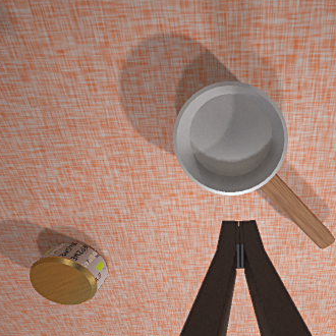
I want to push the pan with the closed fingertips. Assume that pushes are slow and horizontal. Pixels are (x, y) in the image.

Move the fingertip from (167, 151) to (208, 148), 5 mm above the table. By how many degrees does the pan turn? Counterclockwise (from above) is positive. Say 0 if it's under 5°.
0

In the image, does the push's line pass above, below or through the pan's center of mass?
Through it

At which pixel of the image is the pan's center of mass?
(238, 148)

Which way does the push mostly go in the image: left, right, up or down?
right
